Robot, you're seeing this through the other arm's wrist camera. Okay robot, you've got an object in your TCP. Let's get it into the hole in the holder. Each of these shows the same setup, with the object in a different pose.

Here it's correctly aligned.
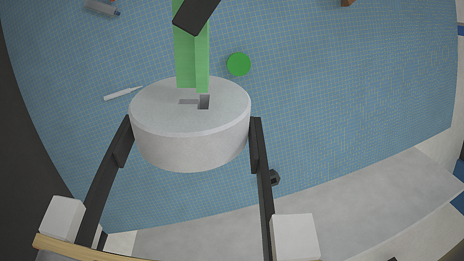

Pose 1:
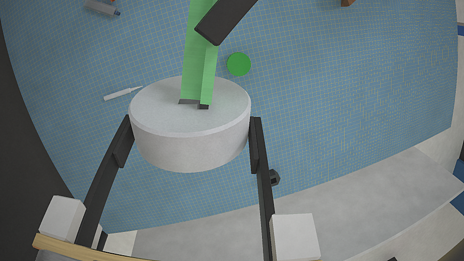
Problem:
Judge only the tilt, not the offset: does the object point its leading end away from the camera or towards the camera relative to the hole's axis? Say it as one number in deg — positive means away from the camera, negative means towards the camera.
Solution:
-9
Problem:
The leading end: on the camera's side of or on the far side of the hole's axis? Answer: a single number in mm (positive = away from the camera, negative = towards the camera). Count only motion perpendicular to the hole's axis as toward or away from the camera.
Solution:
-2.7
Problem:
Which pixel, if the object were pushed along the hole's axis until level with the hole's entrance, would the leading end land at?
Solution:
[196, 104]

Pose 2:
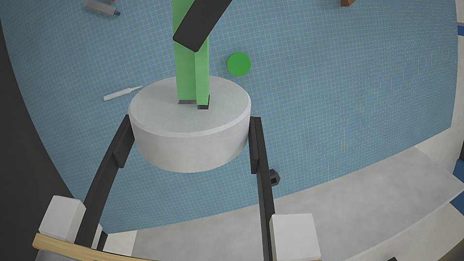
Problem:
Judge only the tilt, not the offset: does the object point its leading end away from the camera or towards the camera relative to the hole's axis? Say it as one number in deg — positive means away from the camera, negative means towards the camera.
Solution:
0
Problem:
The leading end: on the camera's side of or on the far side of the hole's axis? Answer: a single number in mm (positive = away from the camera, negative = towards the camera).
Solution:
0.1
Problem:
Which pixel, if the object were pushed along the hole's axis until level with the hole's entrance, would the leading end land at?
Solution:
[193, 101]

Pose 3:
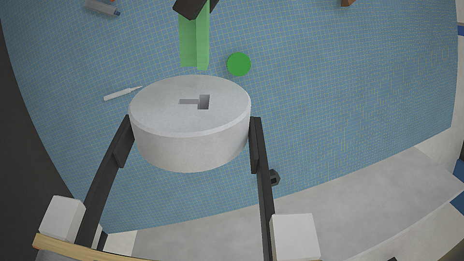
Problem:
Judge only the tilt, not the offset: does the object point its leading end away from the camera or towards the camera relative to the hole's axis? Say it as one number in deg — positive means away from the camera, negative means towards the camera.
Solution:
0
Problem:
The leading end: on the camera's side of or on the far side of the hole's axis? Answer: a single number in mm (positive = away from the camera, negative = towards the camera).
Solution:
18.9
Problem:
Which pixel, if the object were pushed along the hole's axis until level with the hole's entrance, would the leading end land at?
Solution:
[195, 84]

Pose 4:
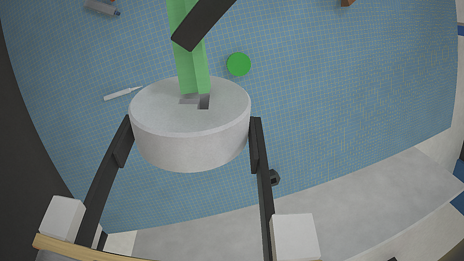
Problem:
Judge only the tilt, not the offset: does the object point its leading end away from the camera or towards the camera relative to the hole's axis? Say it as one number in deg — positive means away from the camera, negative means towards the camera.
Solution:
-14
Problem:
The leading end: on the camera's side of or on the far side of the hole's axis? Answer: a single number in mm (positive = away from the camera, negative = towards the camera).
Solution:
6.0
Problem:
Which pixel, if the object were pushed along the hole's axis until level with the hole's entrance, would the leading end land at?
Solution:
[196, 95]

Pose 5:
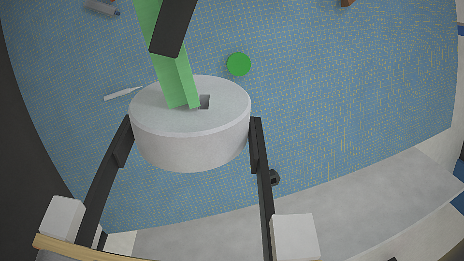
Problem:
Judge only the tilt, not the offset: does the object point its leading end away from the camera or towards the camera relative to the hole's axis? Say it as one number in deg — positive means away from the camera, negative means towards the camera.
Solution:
2
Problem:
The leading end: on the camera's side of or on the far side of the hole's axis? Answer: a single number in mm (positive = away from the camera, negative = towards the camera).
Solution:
-2.9
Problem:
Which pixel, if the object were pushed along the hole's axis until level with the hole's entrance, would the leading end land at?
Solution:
[184, 105]

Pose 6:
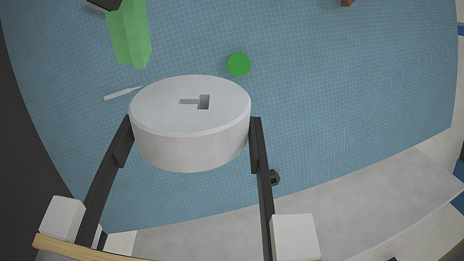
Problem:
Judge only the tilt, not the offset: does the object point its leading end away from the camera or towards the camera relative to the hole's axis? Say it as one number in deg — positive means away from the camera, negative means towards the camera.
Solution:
14
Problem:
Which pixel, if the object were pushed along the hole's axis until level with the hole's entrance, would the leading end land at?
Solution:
[140, 103]
